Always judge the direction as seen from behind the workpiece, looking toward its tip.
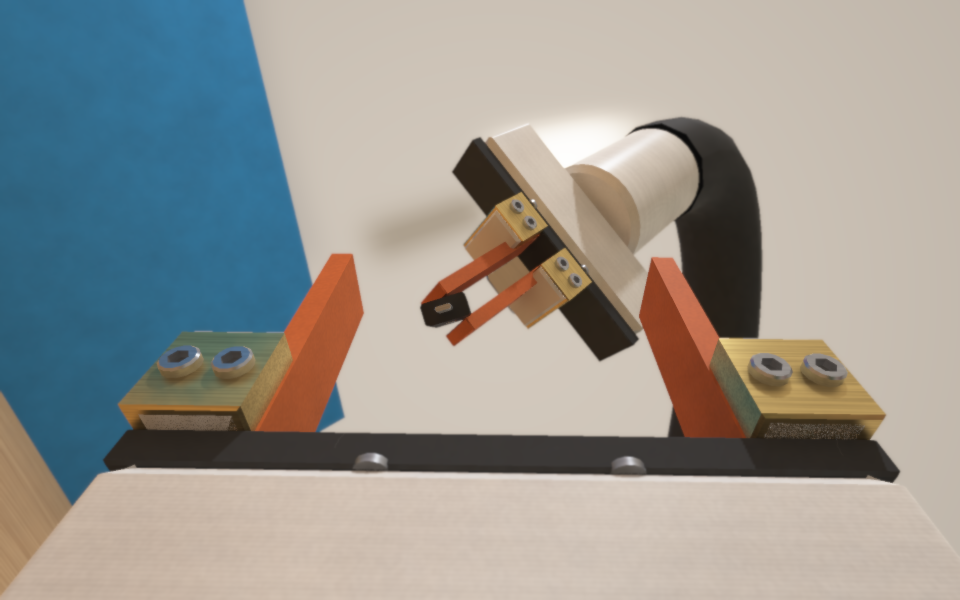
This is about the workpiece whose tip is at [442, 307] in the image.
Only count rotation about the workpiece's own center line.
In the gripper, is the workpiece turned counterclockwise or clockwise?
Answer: Counterclockwise

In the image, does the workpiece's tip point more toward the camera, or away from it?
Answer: Toward
